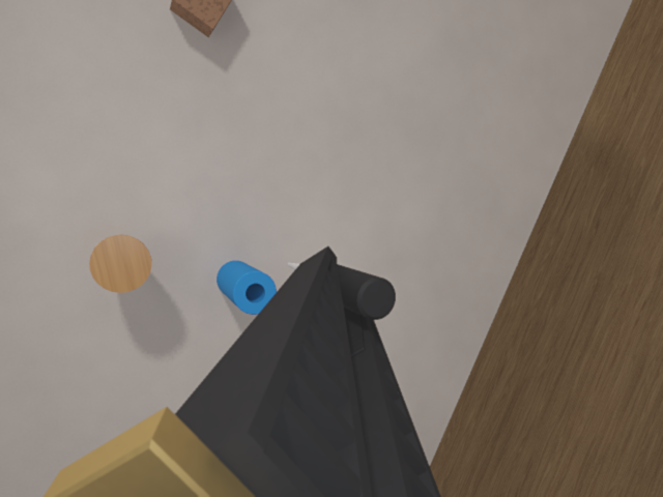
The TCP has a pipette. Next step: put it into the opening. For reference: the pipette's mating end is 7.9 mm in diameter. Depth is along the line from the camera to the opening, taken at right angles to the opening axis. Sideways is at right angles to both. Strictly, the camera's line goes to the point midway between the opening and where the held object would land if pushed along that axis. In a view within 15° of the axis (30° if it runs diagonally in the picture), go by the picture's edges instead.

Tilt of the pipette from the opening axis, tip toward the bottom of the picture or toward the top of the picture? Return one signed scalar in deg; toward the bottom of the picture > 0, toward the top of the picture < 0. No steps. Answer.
0
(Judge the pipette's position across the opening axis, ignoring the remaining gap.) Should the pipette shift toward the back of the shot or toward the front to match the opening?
Toward the front
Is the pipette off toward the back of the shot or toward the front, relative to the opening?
Toward the back
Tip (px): (289, 264)
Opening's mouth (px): (255, 293)
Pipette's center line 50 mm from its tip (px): (330, 280)
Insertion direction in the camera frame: [-0.37, -0.09, 0.93]
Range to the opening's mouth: 23.1 cm
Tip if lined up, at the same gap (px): (256, 294)
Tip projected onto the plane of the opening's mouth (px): (287, 263)
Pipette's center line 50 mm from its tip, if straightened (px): (330, 280)
